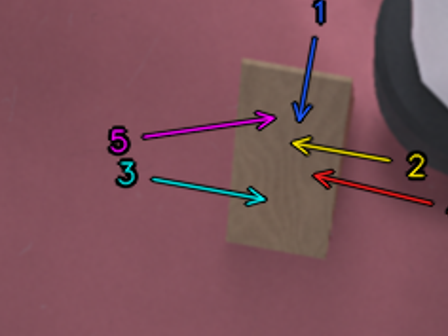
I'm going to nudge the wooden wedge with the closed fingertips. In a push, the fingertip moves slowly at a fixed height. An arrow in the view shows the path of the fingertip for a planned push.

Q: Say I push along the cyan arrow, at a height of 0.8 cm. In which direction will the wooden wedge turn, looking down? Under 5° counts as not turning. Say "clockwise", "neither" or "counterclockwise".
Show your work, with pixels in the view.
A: The push goes from (152, 179) to (263, 199).
In the view, it goes mostly right.
The center of mass is at (292, 142).
The push's line passes below the center of mass.
Pushing right, below the center of mass, turns it counterclockwise.
Answer: counterclockwise
